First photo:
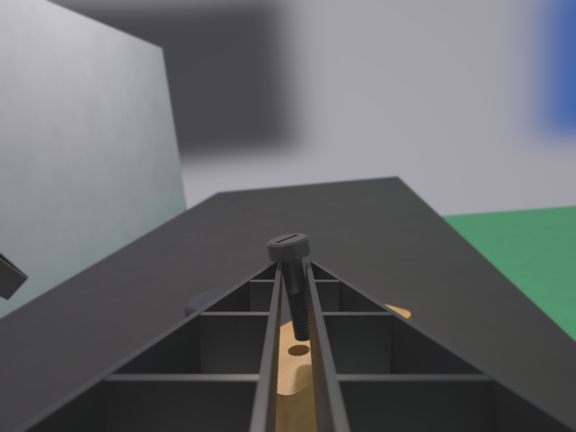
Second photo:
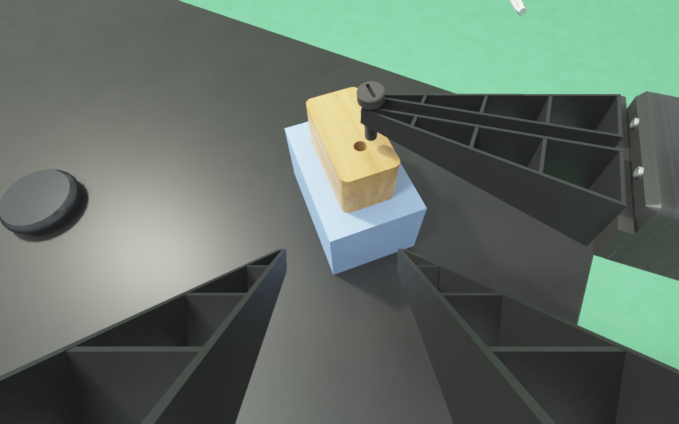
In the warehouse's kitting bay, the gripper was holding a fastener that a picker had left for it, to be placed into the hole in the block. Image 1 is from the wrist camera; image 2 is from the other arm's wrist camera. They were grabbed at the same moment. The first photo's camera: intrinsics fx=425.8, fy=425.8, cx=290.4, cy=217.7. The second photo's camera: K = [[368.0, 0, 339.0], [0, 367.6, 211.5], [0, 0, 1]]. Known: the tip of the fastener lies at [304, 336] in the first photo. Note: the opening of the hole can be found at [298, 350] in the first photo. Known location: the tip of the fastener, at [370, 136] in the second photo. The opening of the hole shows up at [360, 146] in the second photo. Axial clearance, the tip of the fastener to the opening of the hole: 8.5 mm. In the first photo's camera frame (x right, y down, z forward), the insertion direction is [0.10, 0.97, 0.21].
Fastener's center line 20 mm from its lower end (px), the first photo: [295, 286]
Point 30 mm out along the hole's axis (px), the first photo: [290, 277]
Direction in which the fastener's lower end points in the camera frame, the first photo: [0.17, 0.97, 0.18]
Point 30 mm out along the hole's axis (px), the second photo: [361, 111]
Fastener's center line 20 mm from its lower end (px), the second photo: [370, 114]
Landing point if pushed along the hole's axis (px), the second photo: [370, 145]
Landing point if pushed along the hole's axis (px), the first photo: [307, 357]

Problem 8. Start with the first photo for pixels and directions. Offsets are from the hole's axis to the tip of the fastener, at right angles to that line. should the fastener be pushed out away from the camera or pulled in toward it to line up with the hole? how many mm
pushed out away from the camera, 5.9 mm

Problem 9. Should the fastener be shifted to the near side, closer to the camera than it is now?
No

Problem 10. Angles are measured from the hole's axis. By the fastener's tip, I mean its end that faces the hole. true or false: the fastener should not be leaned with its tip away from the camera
false

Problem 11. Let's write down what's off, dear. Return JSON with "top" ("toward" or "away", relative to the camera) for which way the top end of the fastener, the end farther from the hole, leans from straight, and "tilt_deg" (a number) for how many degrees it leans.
{"top": "away", "tilt_deg": 2}

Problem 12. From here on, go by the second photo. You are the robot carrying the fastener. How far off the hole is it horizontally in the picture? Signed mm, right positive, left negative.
+6.5 mm

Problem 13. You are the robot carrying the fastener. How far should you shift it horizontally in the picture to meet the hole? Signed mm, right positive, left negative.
-6.5 mm

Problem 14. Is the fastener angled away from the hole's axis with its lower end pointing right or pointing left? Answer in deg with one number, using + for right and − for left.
3

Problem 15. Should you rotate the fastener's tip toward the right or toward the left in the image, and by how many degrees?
Toward the left, 3°
